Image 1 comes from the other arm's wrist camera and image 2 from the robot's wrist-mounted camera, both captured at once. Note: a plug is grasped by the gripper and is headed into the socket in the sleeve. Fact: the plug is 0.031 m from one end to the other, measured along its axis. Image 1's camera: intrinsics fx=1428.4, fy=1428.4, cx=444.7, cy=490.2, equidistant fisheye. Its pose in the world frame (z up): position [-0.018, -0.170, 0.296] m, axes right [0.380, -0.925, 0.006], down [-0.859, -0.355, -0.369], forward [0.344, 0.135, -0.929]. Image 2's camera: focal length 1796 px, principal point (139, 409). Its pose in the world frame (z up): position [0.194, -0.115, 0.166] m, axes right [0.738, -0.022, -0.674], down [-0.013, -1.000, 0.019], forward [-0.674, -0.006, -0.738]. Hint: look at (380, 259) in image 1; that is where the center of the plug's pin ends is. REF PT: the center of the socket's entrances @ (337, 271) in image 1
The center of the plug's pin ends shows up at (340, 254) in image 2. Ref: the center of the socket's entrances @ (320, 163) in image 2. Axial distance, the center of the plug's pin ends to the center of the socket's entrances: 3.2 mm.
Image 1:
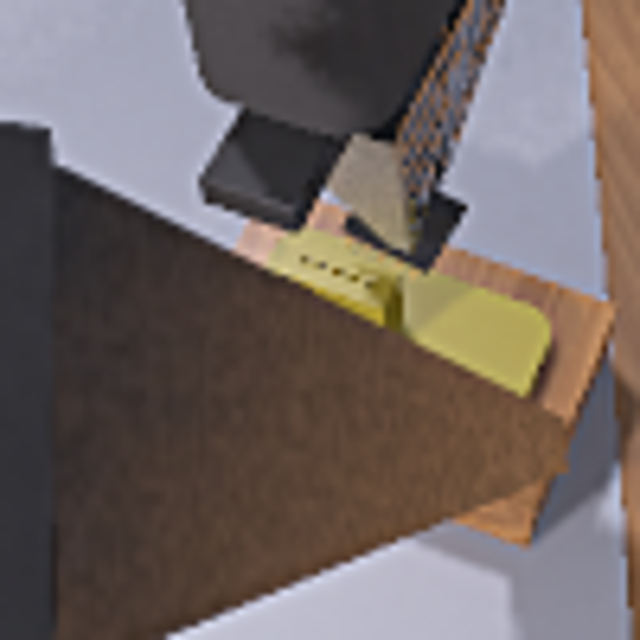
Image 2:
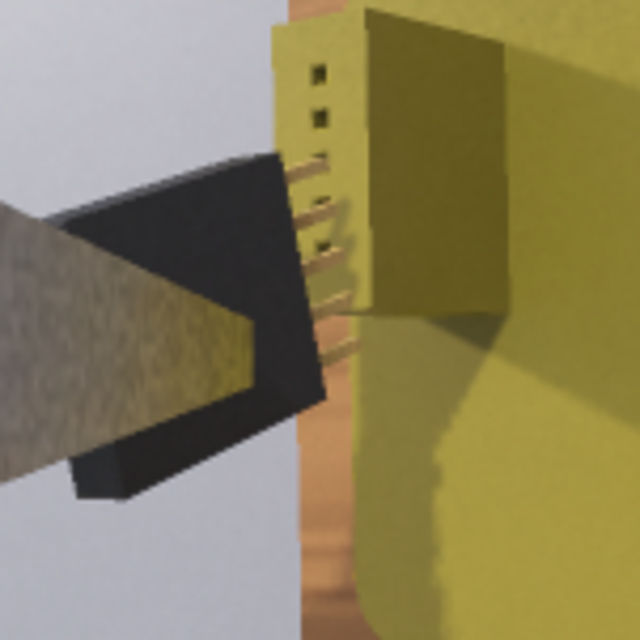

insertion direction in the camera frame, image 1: [-0.01, 0.37, 0.93]
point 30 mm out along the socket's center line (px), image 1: (328, 187)
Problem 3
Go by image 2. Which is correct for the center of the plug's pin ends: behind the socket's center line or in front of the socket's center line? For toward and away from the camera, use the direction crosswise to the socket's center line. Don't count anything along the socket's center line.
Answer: in front
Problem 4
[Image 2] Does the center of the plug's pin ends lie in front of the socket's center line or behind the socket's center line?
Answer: in front
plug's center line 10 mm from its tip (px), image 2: (261, 286)
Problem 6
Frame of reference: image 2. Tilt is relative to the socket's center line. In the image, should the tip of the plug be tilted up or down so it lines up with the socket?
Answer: down
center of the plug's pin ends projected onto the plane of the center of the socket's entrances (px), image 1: (381, 267)
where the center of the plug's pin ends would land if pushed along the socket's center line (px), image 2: (364, 256)
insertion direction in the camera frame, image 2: [0.67, -0.02, 0.74]
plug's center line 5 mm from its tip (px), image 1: (386, 249)
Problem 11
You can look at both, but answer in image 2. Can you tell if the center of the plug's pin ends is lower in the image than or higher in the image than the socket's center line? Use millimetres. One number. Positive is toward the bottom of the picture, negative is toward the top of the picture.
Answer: 6.8
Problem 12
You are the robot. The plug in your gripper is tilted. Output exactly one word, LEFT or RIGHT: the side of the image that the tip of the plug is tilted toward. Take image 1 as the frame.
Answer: LEFT
